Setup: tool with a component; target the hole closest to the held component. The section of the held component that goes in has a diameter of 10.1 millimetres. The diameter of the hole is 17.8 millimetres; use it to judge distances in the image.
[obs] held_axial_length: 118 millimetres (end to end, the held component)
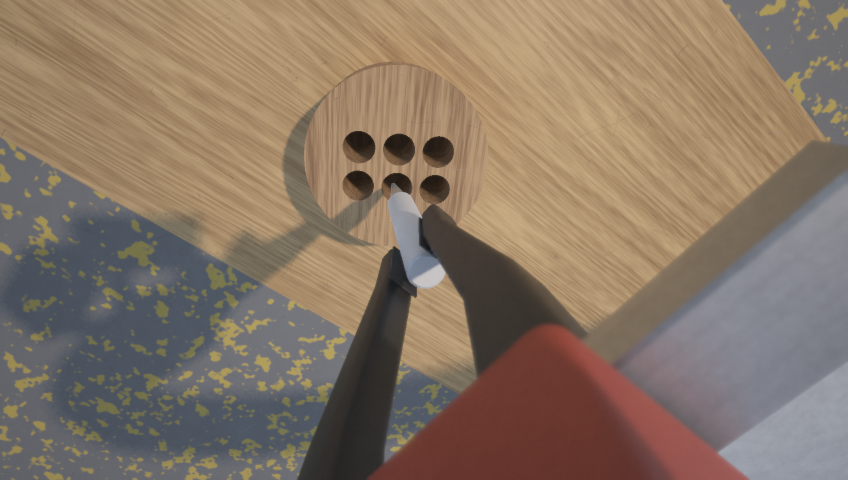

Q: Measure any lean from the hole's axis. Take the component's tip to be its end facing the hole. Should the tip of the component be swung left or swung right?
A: It should be swung right.

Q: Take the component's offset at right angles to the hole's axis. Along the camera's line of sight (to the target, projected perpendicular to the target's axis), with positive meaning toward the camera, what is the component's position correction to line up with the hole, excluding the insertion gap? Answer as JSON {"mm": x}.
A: {"mm": -3.5}

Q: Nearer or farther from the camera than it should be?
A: nearer

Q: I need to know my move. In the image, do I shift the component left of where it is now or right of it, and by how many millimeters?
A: Right of it, 1.9 mm

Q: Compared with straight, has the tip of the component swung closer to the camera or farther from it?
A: farther
